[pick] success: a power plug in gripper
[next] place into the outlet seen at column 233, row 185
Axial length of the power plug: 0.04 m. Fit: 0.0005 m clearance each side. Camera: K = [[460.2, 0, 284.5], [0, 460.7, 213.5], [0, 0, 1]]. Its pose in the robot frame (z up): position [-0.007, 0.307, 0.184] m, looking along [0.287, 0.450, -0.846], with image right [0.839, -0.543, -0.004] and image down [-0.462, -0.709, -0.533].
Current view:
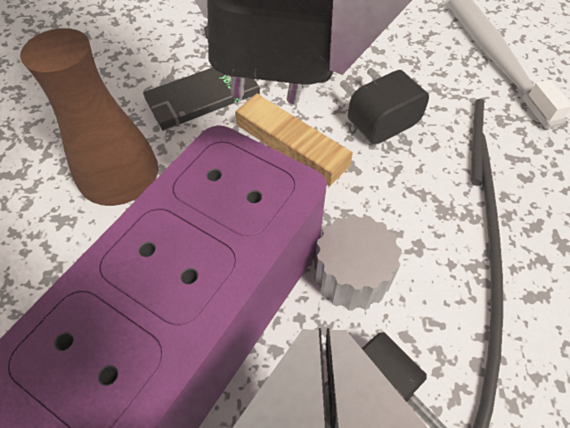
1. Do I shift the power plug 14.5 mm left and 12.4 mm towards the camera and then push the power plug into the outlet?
No. Tilt the power plug's back end 8° left, pivoting on its tip. Roll it 32° clockwise, as seen from its back end. Then make that move, and slide it straight in.
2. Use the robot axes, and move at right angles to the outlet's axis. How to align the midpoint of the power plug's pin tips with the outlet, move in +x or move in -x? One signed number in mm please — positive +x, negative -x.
-18.4
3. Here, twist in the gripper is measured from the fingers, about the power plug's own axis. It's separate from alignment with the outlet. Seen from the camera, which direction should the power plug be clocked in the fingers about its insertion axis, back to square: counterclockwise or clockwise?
clockwise
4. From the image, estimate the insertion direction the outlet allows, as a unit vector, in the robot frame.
[0.00, 0.00, -1.00]
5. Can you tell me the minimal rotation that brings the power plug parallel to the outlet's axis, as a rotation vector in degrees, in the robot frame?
[-3, -7, 0]
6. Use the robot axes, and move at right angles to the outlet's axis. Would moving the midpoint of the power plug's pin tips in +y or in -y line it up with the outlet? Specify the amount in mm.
-y, 4.9 mm
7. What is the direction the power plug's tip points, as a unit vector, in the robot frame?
[-0.12, 0.05, -0.99]
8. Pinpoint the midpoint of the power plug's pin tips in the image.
(264, 97)
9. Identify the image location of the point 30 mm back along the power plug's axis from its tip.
(274, 18)
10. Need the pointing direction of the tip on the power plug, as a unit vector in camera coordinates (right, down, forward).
[-0.13, 0.55, 0.83]
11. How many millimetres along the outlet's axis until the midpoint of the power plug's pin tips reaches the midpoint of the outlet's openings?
31.4 mm
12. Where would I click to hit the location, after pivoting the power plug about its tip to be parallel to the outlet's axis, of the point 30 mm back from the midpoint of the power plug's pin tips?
(260, 19)
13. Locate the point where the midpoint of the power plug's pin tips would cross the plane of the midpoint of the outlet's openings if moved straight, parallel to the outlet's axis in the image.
(268, 156)
